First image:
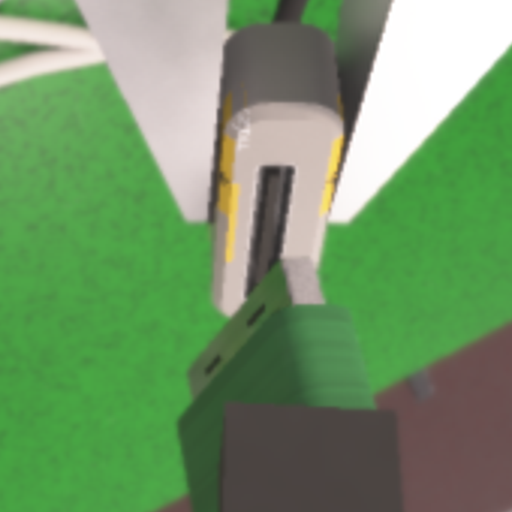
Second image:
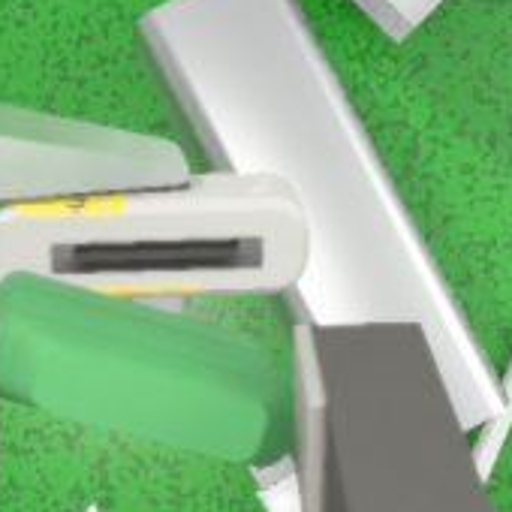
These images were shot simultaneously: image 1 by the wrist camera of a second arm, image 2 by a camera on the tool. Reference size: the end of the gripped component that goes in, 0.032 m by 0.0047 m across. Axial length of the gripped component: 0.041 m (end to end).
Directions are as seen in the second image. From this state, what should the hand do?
Swing the gripped component's back end 5.6 degrees left and 9.5 degrees to the far side, pivoting on its leading end. Turn it 19.8 degrees counterclockwise, as seen from its back end. Move the gripped component 5.2 mm right and 4.6 mm to the near side. Then push it straight in.

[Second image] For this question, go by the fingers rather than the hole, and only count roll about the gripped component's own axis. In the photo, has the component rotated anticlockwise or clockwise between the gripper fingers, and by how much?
It has rotated 19.0° clockwise between the fingers.

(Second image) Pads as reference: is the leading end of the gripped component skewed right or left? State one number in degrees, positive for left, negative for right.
7.9

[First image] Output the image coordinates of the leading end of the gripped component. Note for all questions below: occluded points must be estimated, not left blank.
(244, 318)

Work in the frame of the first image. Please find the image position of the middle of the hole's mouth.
(267, 237)

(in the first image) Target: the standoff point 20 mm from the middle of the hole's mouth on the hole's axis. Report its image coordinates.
(275, 357)

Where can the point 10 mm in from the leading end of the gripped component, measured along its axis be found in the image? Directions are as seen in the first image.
(259, 387)

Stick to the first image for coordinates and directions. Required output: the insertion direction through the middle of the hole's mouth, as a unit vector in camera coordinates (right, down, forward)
[0.00, -0.82, 0.57]

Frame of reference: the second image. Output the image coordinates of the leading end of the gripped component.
(120, 325)

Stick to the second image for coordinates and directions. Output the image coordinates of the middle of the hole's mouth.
(156, 256)

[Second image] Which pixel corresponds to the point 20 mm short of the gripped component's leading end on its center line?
(133, 359)

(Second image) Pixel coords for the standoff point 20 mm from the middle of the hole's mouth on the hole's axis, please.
(157, 302)

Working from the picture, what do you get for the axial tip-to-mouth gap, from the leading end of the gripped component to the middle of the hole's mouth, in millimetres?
17.2 mm

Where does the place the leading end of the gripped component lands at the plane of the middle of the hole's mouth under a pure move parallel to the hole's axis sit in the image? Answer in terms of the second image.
(122, 284)

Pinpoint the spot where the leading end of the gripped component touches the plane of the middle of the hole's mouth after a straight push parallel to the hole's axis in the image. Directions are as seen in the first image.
(239, 214)
